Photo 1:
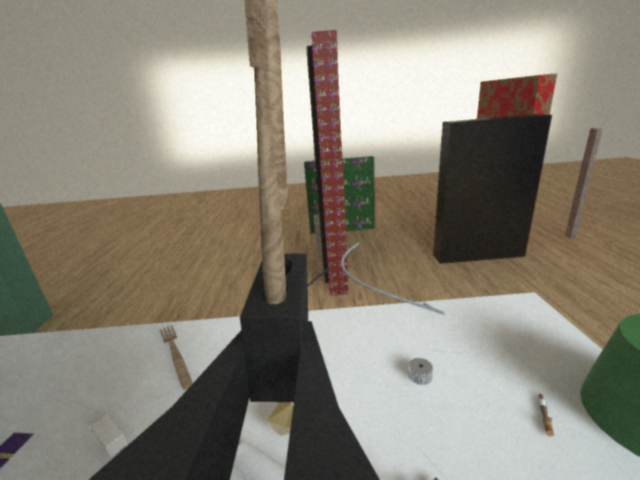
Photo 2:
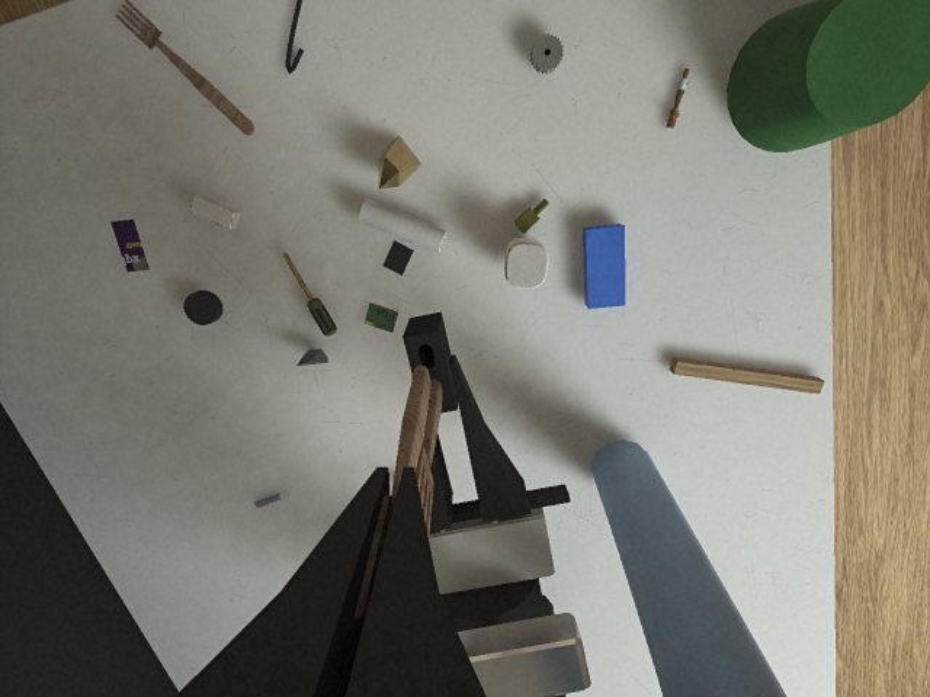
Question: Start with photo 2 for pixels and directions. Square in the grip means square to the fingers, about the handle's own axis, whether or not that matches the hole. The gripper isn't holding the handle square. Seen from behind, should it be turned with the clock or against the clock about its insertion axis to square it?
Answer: It should be turned with the clock.

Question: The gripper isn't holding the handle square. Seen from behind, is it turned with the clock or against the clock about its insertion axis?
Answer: It's turned against the clock.

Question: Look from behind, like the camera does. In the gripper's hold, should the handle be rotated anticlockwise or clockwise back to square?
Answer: It should be rotated clockwise by 11 degrees.
